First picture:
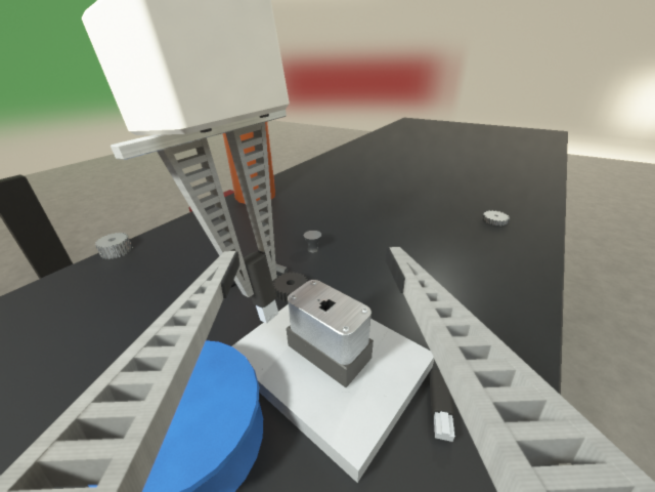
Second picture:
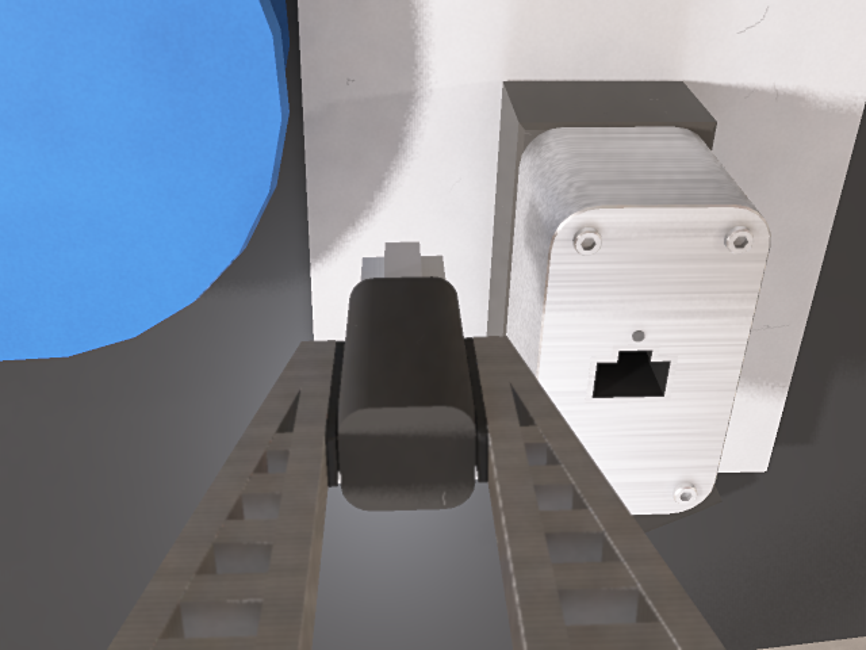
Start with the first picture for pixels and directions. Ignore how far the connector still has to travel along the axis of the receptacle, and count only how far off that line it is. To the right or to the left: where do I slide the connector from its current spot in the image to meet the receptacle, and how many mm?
To the right, 42 mm
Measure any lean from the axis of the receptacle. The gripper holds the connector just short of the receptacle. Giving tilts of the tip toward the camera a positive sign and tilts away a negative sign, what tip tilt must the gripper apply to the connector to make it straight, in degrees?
-4.1°
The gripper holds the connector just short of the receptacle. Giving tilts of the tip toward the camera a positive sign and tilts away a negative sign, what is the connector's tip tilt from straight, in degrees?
+4.1°
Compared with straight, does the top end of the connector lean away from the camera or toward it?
away
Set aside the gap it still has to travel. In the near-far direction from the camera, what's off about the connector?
It's too near the camera.
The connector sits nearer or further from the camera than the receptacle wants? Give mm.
Nearer, 9 mm.
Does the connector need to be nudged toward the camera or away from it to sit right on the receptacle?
Away from it
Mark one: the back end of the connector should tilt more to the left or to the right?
right
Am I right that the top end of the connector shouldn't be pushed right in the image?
No
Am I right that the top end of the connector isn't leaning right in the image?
Yes
